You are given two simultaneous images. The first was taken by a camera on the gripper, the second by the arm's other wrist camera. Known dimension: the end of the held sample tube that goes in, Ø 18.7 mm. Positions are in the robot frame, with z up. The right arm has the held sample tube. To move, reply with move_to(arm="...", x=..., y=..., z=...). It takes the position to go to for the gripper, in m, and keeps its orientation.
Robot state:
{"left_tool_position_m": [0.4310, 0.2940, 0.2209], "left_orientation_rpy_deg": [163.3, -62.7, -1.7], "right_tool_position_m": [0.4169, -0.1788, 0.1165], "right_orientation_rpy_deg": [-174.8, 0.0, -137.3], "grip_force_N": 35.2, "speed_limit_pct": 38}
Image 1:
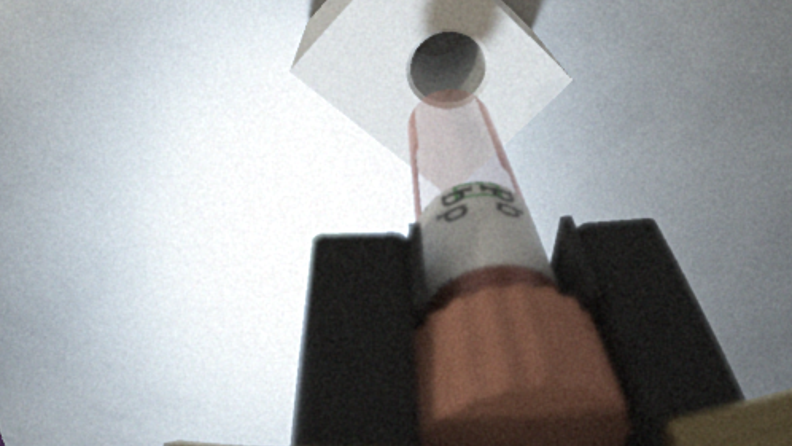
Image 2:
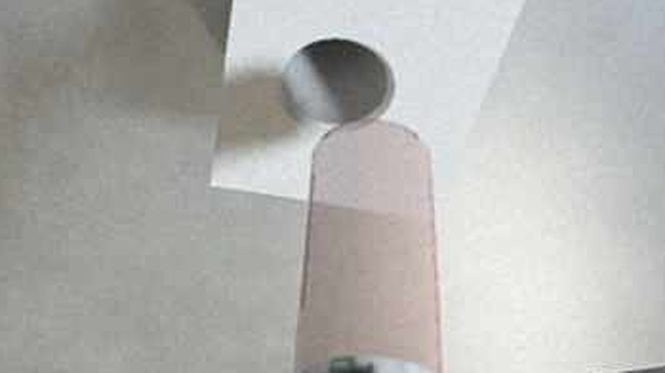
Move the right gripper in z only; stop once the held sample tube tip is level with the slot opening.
move_to(arm="right", x=0.4169, y=-0.1788, z=0.0953)

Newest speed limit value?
38%

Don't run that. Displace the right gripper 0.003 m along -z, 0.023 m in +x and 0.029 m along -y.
move_to(arm="right", x=0.4399, y=-0.2078, z=0.1135)
